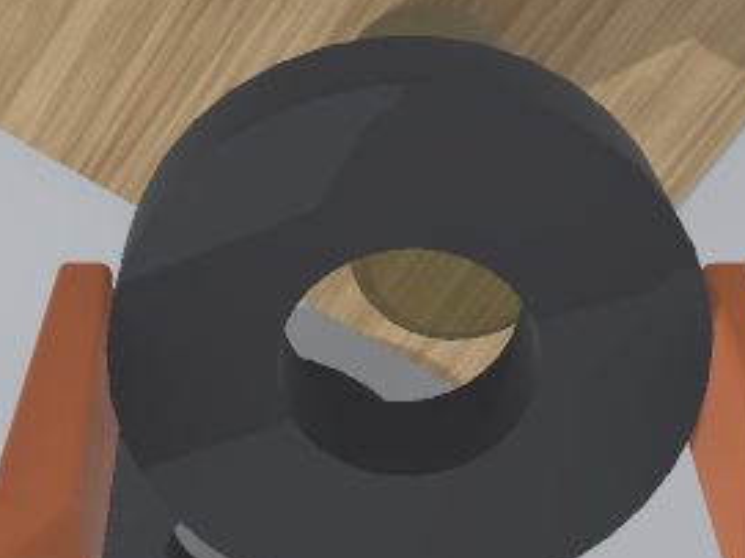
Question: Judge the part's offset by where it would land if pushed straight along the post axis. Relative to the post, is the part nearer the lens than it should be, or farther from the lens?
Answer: Farther
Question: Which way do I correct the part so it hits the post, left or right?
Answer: right
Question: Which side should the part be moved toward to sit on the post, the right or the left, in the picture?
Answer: right
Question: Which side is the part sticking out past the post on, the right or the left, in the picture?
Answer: left
